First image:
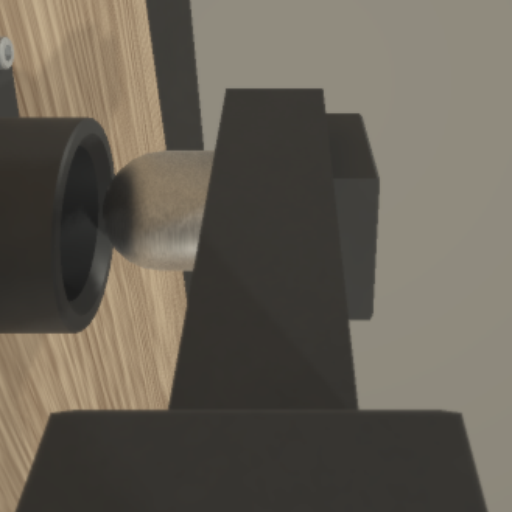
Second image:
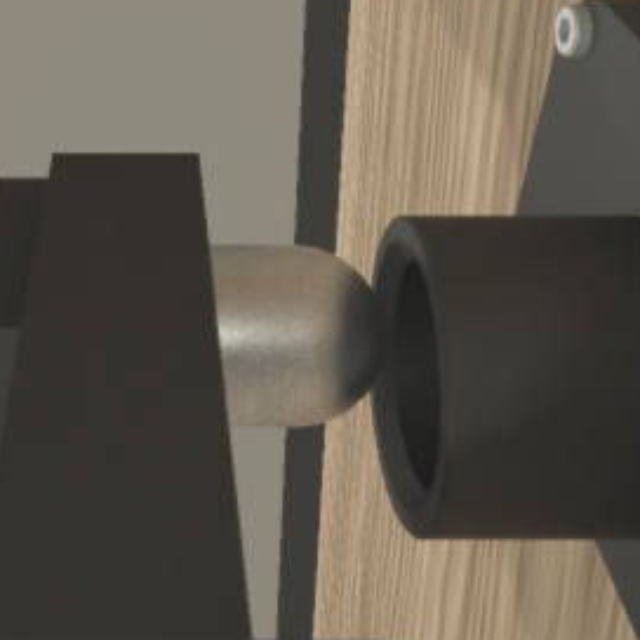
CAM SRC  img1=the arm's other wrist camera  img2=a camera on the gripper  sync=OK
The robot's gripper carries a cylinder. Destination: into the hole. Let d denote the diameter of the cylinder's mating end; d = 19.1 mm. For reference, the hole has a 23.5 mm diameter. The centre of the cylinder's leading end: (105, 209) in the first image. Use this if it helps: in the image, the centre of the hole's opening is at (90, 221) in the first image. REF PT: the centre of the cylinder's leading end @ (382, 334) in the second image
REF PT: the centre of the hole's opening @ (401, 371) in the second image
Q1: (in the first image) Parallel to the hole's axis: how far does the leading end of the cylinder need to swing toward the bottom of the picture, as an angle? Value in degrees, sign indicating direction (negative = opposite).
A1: 0

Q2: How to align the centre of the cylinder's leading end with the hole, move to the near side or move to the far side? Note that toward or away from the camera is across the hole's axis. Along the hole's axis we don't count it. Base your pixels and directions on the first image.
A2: Near side

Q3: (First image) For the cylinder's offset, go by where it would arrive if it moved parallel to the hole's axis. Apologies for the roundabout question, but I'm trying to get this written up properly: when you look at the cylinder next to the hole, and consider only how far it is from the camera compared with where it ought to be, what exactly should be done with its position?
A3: Move it closer to the camera

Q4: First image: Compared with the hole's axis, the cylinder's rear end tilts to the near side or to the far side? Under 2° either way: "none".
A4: none
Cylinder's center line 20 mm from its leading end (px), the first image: (229, 209)
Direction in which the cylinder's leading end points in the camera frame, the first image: [-1.00, 0.00, 0.00]
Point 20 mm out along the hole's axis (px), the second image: (207, 371)
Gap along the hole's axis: 0.1 cm
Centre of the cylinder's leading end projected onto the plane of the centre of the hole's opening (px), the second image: (392, 334)
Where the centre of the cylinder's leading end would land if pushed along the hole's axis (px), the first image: (98, 209)

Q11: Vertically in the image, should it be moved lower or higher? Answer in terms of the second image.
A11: Lower

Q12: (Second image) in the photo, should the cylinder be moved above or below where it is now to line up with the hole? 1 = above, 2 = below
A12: 2
